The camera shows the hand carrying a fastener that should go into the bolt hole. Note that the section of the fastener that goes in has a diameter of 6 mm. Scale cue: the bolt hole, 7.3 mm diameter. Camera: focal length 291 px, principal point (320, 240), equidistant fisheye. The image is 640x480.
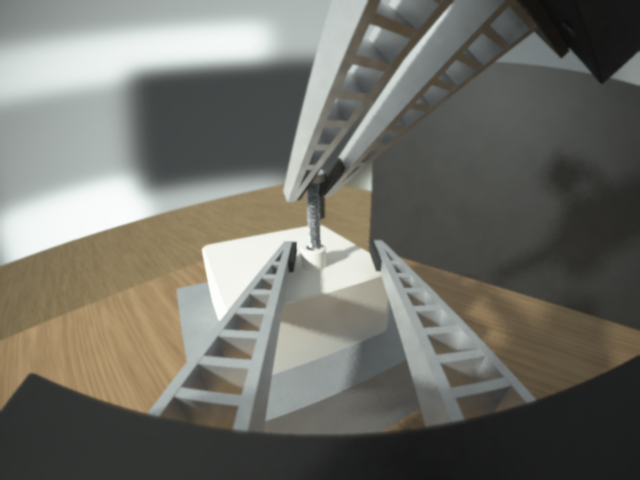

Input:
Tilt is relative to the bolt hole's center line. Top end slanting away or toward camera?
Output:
toward

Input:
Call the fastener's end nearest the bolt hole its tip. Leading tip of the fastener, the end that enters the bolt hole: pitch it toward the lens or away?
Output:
Toward the lens

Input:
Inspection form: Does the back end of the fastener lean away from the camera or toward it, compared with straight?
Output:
The back end leans 3.6° toward the camera.

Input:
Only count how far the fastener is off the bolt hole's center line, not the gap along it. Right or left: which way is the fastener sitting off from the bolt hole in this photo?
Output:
right

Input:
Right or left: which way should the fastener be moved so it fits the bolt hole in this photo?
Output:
left

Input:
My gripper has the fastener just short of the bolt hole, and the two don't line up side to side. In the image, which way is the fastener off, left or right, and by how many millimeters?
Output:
Right, 0.9 mm
